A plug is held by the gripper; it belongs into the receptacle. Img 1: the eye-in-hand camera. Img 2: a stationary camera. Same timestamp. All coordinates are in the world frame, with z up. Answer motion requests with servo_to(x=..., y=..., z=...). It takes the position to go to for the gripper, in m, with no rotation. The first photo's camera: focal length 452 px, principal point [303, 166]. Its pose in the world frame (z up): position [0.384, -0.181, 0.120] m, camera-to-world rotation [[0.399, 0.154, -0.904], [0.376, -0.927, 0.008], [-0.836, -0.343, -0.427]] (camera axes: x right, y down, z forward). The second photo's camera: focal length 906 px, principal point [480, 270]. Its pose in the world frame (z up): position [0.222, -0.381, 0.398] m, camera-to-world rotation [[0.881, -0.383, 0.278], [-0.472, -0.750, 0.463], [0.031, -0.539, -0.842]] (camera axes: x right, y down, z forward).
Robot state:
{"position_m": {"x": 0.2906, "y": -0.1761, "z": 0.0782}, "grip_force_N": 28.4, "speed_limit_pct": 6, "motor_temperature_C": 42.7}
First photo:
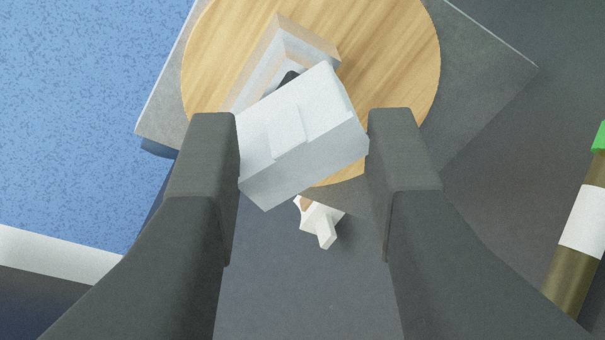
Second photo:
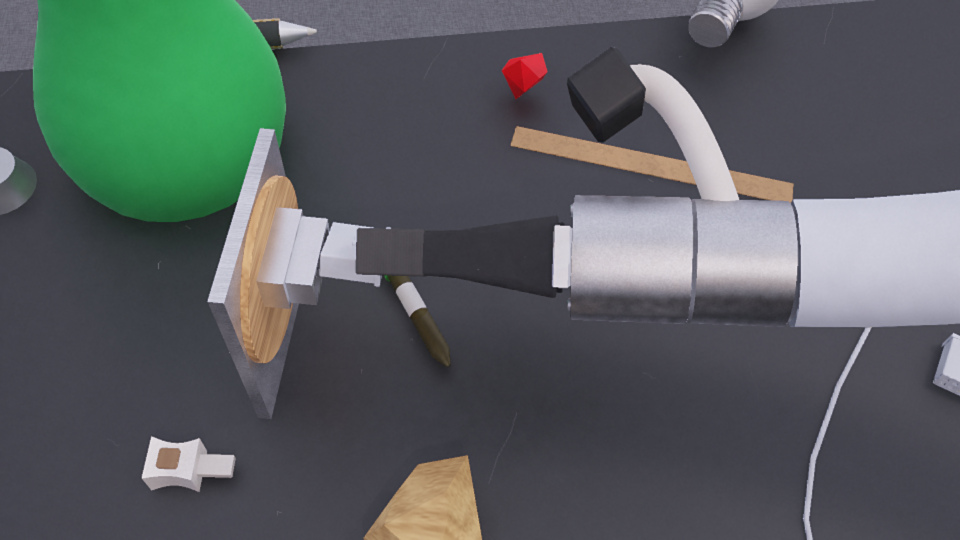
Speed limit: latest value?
6%
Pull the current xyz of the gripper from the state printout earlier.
{"x": 0.2906, "y": -0.1761, "z": 0.0782}
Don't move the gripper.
servo_to(x=0.2906, y=-0.1761, z=0.0782)
